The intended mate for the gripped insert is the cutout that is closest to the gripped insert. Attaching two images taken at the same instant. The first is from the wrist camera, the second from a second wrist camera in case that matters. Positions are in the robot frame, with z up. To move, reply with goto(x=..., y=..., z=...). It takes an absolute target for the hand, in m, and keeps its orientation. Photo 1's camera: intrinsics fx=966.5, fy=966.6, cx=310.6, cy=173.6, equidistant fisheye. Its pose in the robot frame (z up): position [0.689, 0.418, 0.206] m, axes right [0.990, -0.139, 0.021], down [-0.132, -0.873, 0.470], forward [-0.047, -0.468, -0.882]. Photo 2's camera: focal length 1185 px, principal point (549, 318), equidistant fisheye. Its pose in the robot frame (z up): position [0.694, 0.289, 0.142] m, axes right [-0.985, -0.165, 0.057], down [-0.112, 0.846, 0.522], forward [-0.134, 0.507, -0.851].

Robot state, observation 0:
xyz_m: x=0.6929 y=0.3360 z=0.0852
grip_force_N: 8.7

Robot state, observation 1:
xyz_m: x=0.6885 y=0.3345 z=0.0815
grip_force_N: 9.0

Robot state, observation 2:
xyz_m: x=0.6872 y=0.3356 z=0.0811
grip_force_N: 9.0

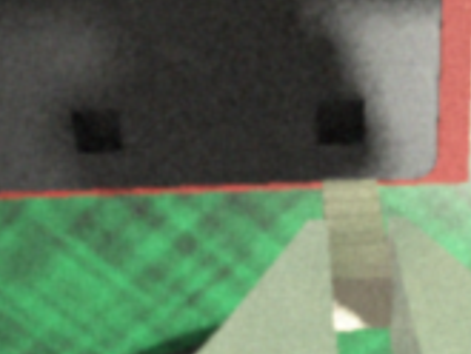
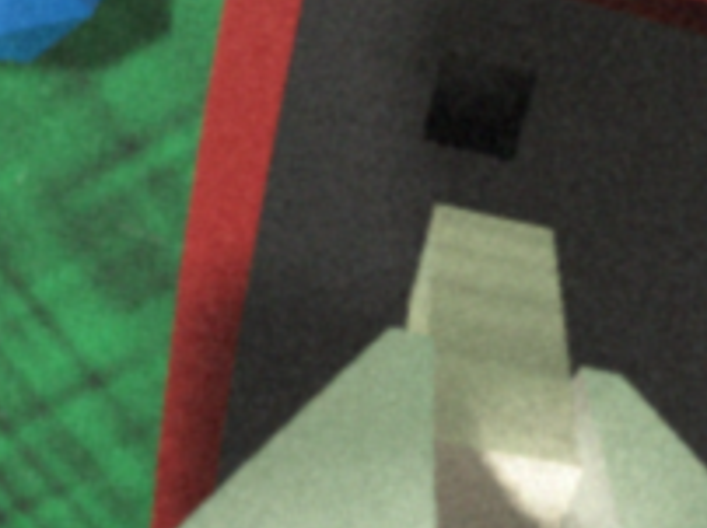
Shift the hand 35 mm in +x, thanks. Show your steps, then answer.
Now at x=0.6872 y=0.3356 z=0.0811
Move by x=0.0350 y=0.0000 z=0.0000
x: 0.6872 + 0.0350 = 0.7222
y: 0.3356 + 0.0000 = 0.3356
z: 0.0811 + 0.0000 = 0.0811
Answer: goto(x=0.7222, y=0.3356, z=0.0811)
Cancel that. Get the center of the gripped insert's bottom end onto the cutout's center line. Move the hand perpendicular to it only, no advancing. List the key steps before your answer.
Now at x=0.6872 y=0.3356 z=0.0811
Move by x=0.0000 y=-0.0003 z=0.0000
x: 0.6872 + 0.0000 = 0.6872
y: 0.3356 - 0.0003 = 0.3353
z: 0.0811 + 0.0000 = 0.0811
Answer: goto(x=0.6872, y=0.3353, z=0.0811)
